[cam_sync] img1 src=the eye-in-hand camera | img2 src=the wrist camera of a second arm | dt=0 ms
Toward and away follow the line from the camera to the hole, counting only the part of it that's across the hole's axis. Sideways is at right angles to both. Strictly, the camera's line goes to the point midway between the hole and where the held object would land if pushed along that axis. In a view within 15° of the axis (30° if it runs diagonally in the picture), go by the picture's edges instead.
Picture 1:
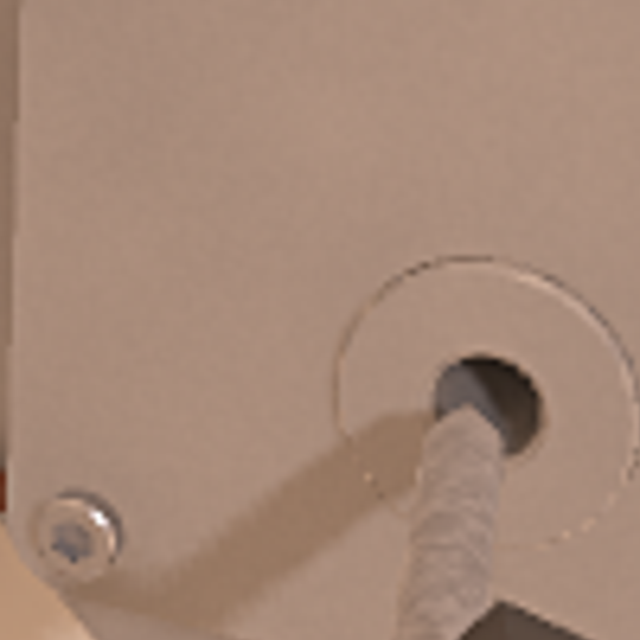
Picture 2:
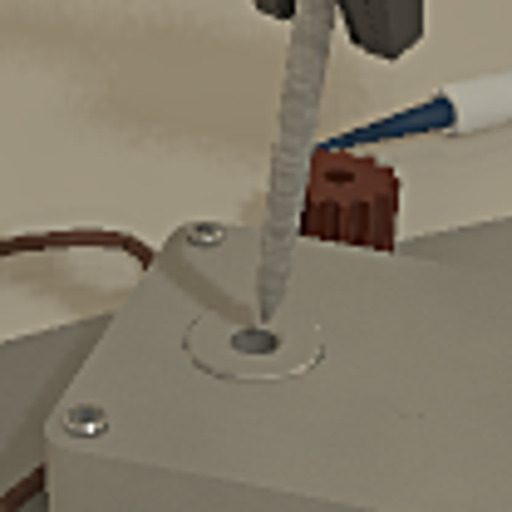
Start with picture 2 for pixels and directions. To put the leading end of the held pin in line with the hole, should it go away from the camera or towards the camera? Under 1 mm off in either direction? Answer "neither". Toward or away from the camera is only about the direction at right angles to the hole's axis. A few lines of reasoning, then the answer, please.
Picture 2: tip at (265, 323), hole at (254, 338)
Picture 1: tip at (467, 410), hole at (483, 413)
Let g be the gap along the axis, d the offset away from picture 2's camera, and s the offset to the right in picture 2
s ≈ 1.4 mm
In picture 2 it looks 2.2 mm out along the axis: 0.83 g + 0.55 d = 2.2
In picture 1 it looks -0.9 mm across the axis (right is positive): -0.79 d - 0.61 s = -0.9
Solving: g = 2.6 mm, d = 0.1 mm
Answer: neither
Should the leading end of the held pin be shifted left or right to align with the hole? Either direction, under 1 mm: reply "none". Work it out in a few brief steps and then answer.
Tip at (265, 323), hole at (254, 338)
Gap along the axis ≈ 2.5 mm
Pushed straight in, it lands at (264, 338)
Its miss has a component of 9.8 px right
Scale that way ≈ 7.1 px/mm
Offset = 9.8 / 7.1 = 1.4 mm
Answer: left
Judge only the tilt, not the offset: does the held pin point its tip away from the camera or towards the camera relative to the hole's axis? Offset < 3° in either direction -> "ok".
away
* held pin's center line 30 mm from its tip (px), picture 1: (441, 606)
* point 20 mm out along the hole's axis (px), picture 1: (386, 564)
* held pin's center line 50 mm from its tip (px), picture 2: (309, 50)
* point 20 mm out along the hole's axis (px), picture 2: (259, 216)
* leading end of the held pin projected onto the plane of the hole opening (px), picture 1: (479, 392)
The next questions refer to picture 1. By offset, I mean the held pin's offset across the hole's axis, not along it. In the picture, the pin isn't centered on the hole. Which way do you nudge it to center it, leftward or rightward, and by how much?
Rightward, 0.9 mm
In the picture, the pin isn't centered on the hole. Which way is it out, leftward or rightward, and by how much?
Leftward, 0.9 mm
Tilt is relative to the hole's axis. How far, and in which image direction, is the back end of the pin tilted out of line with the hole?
9° to the right
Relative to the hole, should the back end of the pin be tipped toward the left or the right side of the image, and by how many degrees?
Toward the left side, 9 degrees
